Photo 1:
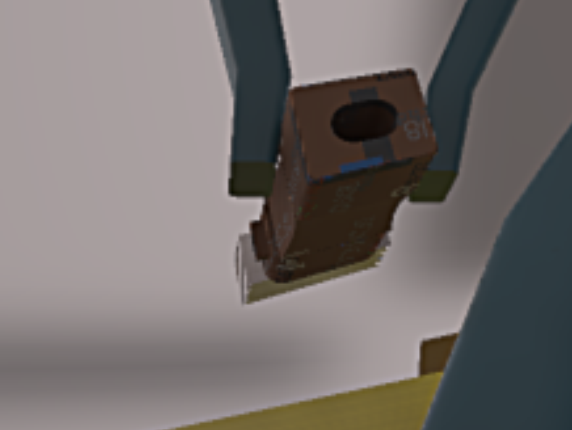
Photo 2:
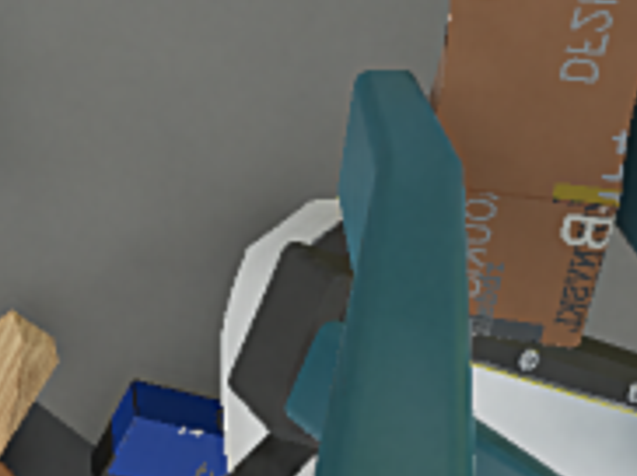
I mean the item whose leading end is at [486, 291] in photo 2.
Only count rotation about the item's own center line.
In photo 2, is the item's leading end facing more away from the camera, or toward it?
Away
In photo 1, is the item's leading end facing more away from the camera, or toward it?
Toward
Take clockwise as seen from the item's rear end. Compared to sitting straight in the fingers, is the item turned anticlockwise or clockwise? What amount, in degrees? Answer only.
19 degrees clockwise
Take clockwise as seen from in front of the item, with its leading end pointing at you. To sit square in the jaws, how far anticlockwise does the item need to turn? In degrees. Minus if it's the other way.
-19
